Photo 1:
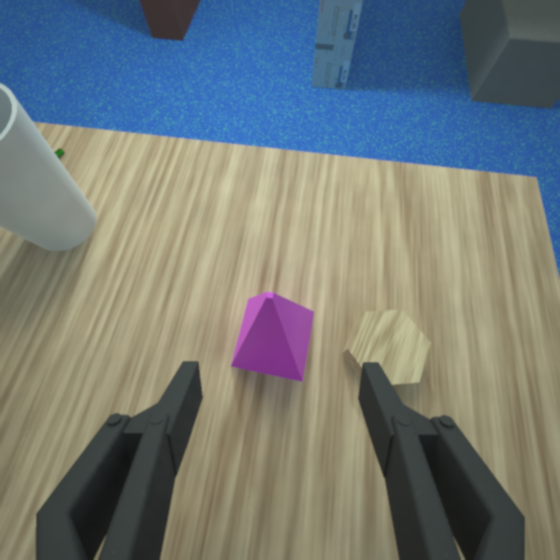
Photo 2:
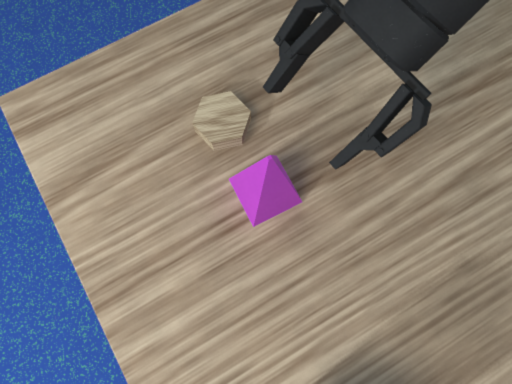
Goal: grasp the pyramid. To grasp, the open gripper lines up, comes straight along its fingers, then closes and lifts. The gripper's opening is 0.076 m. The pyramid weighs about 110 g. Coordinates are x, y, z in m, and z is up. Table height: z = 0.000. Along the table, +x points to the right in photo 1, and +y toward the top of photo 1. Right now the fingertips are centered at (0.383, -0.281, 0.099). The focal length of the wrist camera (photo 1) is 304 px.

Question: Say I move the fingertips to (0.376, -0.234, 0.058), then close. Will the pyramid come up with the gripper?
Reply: Yes.
